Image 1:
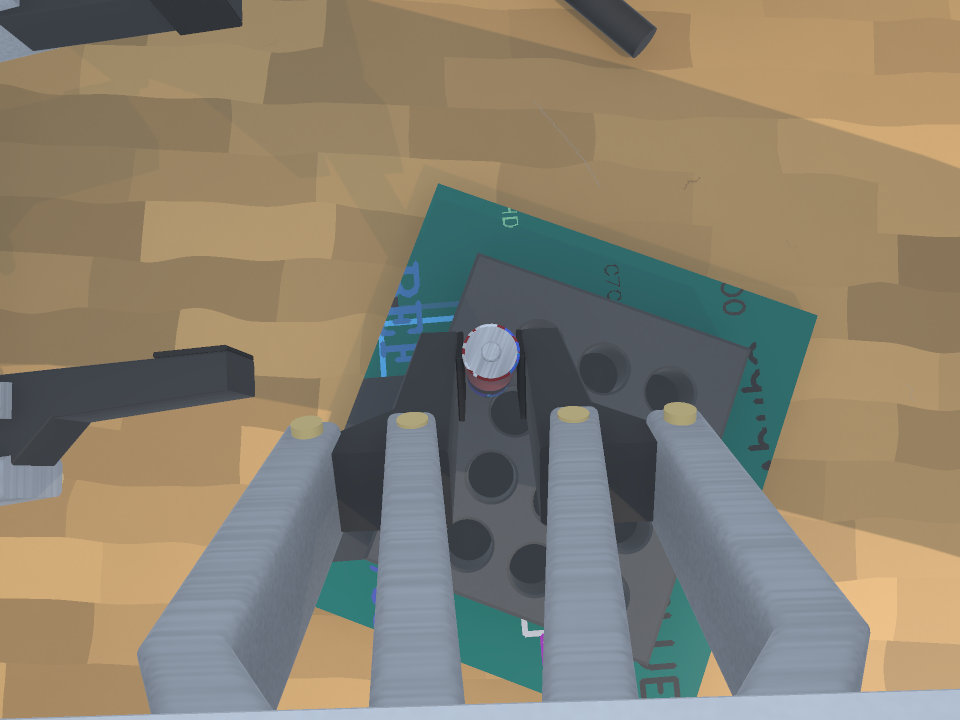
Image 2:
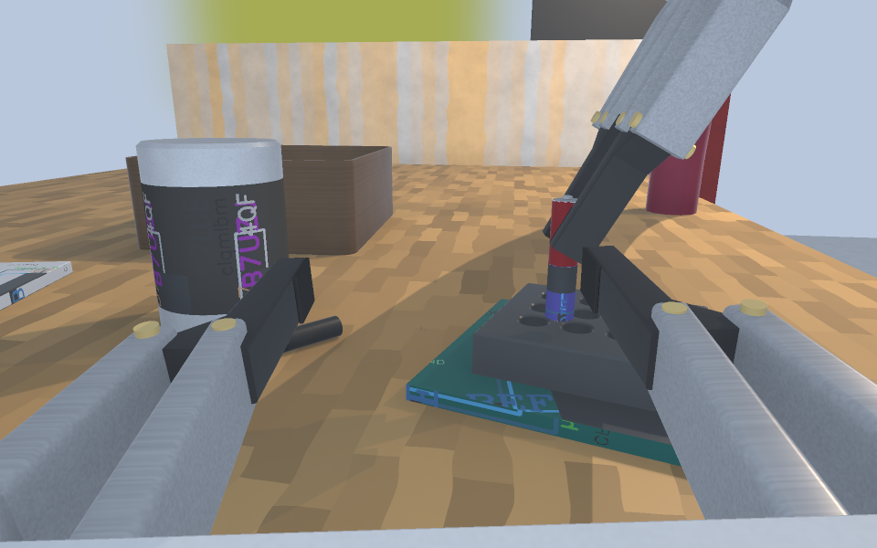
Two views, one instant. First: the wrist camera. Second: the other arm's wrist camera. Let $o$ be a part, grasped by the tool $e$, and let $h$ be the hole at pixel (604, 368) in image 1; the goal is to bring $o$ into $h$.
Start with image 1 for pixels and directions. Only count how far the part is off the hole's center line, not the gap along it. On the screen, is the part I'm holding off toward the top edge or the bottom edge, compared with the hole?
bottom
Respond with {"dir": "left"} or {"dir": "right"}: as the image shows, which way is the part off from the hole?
{"dir": "left"}
